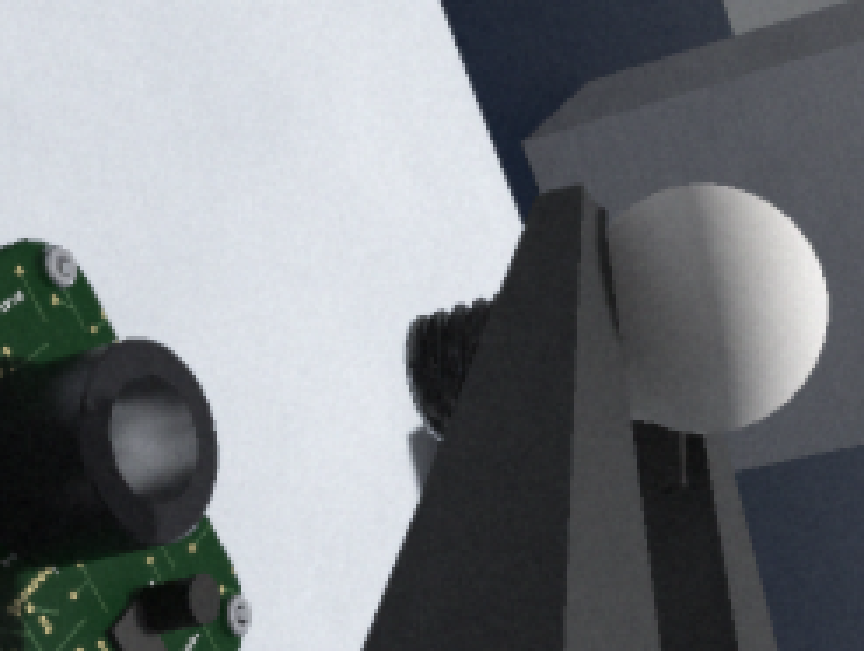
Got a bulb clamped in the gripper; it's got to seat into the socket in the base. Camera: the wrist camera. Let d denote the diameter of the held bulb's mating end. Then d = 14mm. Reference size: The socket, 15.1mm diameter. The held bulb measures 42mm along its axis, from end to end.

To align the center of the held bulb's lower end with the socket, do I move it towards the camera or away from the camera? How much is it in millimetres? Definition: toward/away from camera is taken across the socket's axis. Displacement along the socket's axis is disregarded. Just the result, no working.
Away, 4.5 mm
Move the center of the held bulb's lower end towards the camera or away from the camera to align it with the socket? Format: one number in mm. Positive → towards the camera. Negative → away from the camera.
-4.5
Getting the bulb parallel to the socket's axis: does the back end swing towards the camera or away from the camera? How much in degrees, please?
Towards, 4.1°
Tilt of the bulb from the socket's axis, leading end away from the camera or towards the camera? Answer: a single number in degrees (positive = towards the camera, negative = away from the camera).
4.1
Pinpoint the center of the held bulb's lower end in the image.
(431, 379)
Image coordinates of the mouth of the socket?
(155, 438)
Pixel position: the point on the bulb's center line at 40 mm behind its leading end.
(805, 279)
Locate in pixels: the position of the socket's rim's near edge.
(112, 448)
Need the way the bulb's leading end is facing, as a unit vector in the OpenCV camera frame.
[-0.94, 0.27, 0.21]
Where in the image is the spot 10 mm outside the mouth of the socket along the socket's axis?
(229, 419)
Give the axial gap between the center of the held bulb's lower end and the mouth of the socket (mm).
37.7 mm
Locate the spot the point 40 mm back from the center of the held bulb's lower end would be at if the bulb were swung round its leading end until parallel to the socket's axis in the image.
(802, 285)
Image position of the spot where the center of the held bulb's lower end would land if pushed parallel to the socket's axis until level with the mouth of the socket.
(132, 454)
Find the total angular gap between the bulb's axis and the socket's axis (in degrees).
4.2°
